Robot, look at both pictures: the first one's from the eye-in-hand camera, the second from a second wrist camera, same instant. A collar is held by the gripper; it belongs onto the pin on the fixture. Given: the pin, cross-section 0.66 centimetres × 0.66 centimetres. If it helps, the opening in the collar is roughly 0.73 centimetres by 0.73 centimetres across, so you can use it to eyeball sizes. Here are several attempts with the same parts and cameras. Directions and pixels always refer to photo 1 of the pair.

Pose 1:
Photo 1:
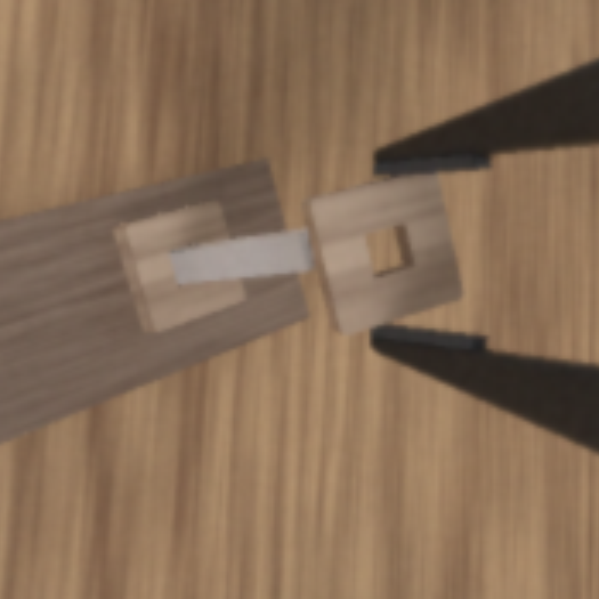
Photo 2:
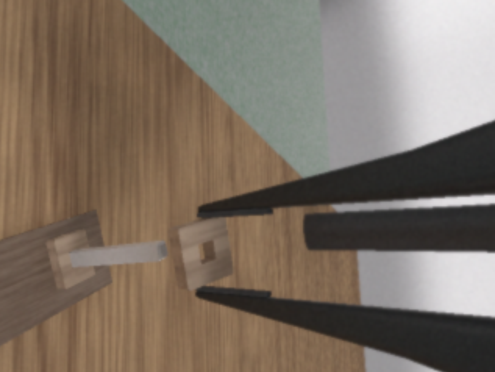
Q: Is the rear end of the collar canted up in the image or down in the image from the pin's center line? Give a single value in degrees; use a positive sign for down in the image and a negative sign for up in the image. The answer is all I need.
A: 5
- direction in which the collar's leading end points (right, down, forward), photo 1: [-0.42, -0.05, 0.91]
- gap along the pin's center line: 11 mm

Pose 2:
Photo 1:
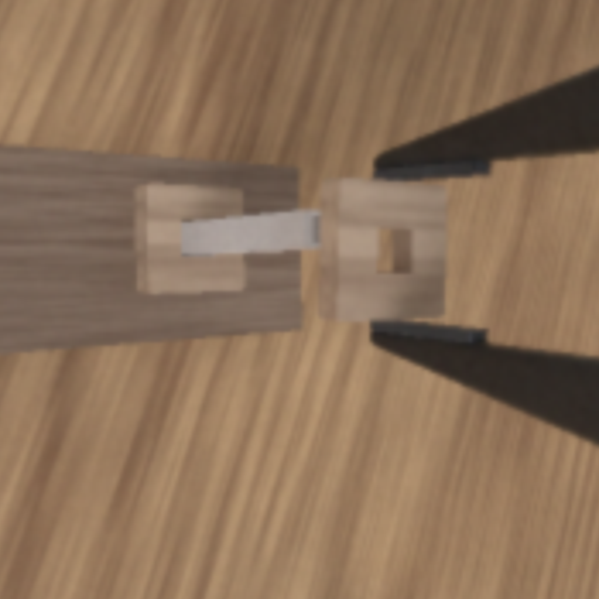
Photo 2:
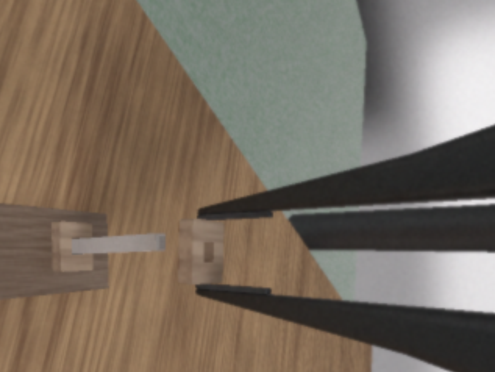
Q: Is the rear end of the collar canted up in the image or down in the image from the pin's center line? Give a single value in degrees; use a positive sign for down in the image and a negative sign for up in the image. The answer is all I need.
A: 2
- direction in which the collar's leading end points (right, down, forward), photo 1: [-0.66, -0.02, 0.75]
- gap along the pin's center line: 12 mm

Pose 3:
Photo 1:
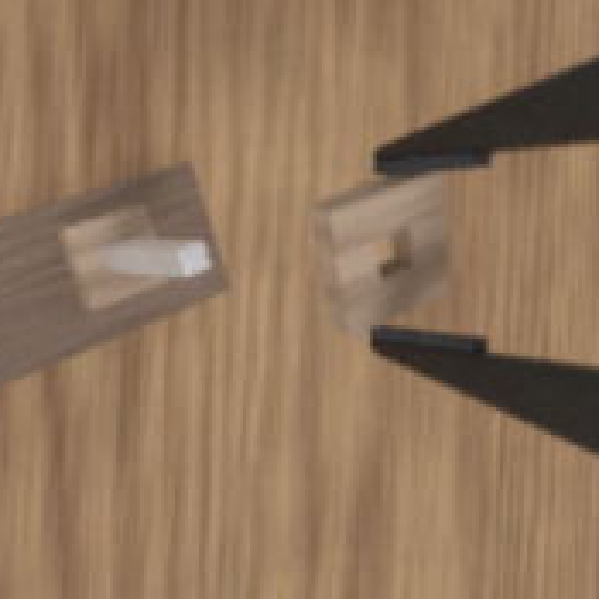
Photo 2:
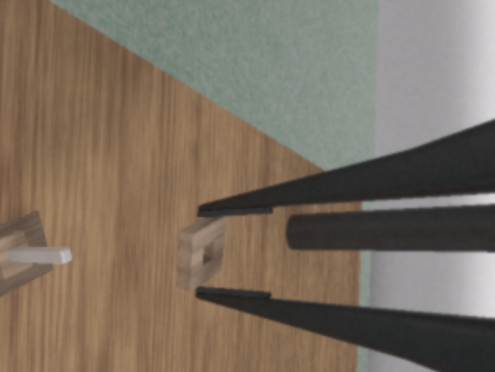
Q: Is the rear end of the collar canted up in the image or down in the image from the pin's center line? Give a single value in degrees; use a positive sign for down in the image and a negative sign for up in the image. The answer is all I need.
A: 14
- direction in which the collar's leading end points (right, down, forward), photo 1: [-0.66, -0.25, 0.71]
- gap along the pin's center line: 68 mm

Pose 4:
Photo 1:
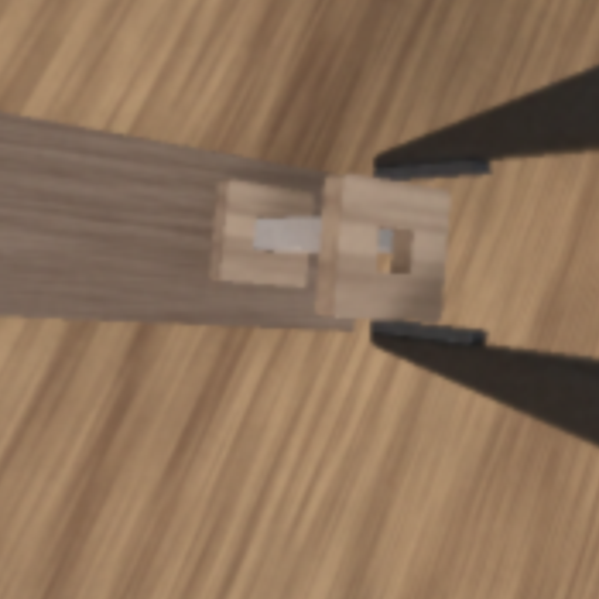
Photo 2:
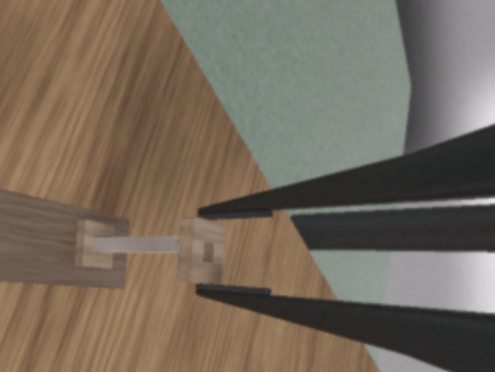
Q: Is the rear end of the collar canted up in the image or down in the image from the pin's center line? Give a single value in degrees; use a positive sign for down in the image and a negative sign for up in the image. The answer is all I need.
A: 0
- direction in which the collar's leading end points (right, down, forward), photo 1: [-0.66, -0.02, 0.75]
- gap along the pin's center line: 15 mm

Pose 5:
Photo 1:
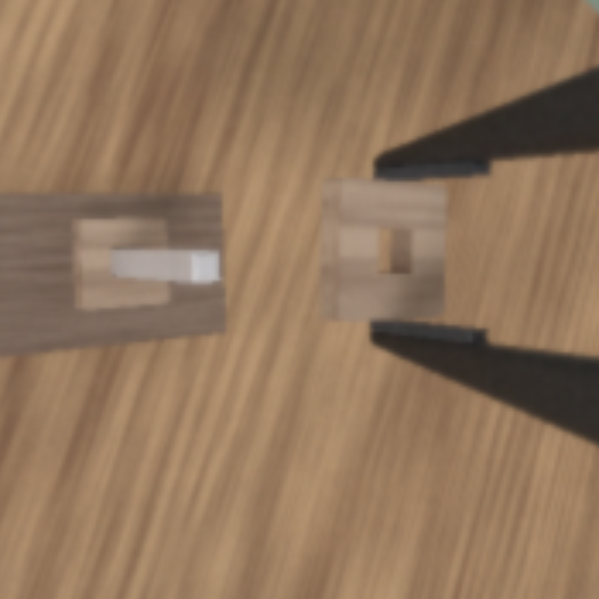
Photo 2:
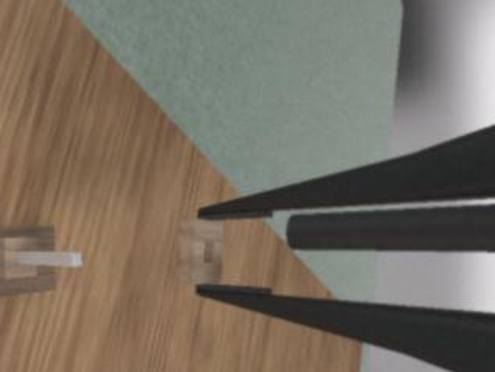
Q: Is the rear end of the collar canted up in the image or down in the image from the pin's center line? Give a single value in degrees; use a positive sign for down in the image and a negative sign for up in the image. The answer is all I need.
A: 0
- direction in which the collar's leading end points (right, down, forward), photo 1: [-0.68, -0.02, 0.73]
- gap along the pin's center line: 59 mm
